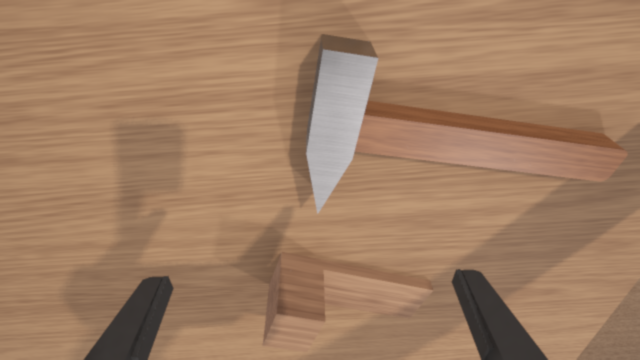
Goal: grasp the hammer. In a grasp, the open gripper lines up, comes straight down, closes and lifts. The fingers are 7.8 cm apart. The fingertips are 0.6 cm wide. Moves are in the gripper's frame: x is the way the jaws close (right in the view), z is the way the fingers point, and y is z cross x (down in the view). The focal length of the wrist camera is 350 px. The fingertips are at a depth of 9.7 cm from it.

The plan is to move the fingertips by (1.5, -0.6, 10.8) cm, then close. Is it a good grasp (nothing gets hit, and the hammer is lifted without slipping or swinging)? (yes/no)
yes

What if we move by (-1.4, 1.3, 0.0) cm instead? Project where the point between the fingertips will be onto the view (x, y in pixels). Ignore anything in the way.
(268, 306)

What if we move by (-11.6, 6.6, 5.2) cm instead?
(86, 278)

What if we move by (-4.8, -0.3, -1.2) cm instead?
(116, 316)

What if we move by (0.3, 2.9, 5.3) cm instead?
(321, 219)

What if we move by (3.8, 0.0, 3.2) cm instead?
(419, 199)

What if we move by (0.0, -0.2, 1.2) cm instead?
(312, 239)
